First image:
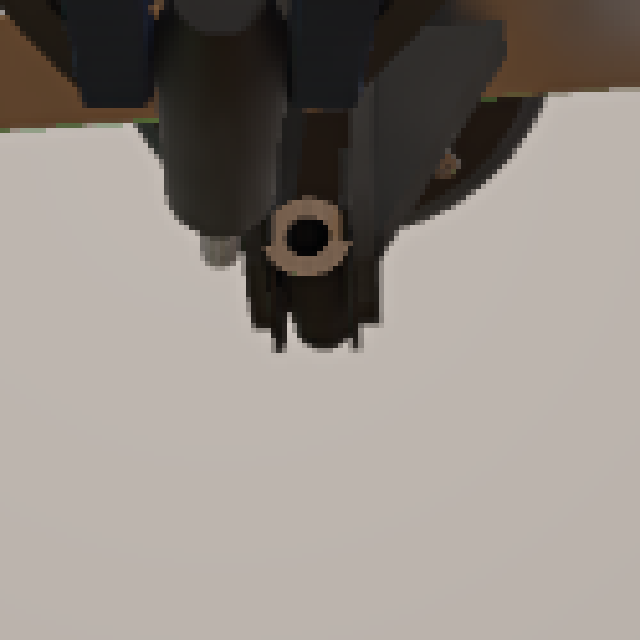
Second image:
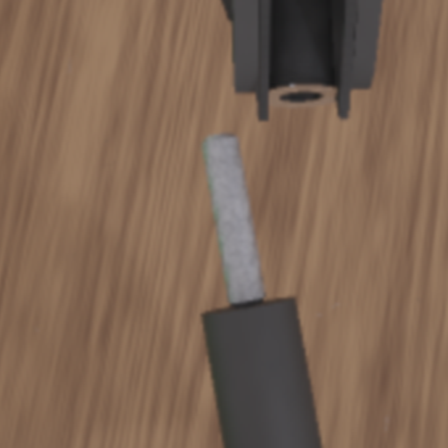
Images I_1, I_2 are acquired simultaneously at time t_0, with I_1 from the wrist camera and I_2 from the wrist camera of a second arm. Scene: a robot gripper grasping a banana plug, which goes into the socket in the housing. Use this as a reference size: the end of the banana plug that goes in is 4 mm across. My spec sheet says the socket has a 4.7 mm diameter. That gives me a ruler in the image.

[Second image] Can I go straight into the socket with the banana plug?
Not yet. Swing the banana plug's rear end 8° to the left and 7° nearer to the camera, pivoting on its tip. Move the banana plug 8.8 mm to the right and 2.4 mm nearer to the camera. Then slide it straight in.
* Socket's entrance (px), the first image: [307, 236]
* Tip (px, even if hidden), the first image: [220, 252]
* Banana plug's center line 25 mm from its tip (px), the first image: [220, 154]
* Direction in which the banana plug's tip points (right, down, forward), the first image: [0.00, 0.41, 0.91]
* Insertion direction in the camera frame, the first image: [0.14, 0.51, 0.85]
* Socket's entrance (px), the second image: [301, 96]
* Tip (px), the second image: [218, 135]
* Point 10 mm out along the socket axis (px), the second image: [305, 191]
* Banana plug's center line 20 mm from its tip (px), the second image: [251, 324]
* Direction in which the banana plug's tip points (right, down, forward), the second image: [-0.17, -0.98, 0.11]
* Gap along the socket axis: 3.2 mm
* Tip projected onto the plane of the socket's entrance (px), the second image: [217, 105]
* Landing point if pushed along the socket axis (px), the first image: [224, 265]
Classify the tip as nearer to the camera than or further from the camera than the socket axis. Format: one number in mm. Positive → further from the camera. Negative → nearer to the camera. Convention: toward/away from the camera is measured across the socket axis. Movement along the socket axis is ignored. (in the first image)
-0.9
